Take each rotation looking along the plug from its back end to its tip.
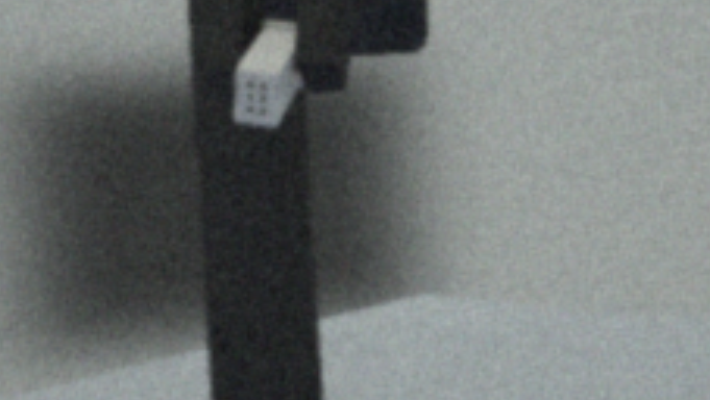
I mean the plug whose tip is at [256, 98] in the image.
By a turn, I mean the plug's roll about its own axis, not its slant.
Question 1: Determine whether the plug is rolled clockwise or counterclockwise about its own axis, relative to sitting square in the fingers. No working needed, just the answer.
counterclockwise

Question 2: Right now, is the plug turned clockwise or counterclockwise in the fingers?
counterclockwise
